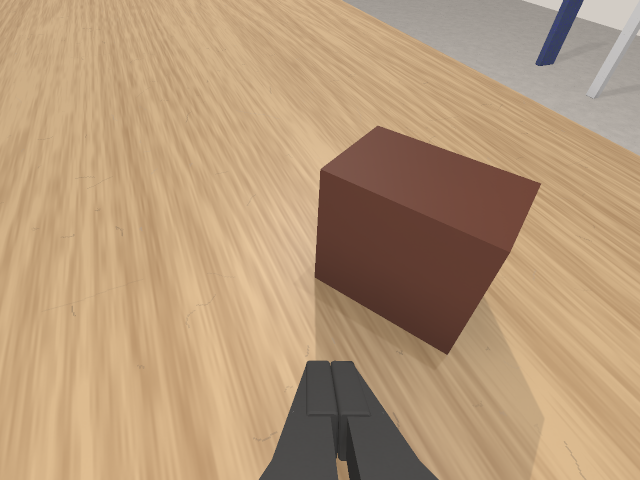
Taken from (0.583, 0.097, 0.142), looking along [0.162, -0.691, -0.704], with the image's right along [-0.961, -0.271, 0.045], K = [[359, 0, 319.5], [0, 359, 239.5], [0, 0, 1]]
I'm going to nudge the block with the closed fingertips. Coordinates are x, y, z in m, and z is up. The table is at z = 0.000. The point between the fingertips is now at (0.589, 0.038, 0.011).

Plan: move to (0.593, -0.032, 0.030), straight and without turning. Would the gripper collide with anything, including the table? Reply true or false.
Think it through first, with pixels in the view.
Path of the gripper's tip: (329, 378) to (361, 222)
Height above the table: 0.011 m to 0.030 m
After 0.040 m, a finger hits the block at (369, 268).
Answer: true
